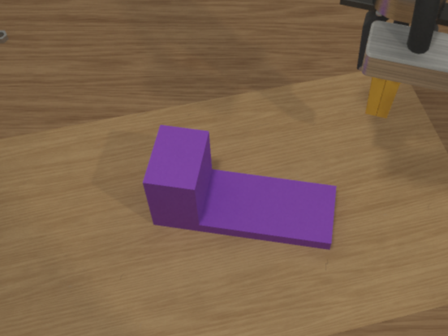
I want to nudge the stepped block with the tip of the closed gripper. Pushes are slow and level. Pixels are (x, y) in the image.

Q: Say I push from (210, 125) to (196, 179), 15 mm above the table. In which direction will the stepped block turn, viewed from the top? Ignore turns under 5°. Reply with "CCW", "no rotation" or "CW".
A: CCW
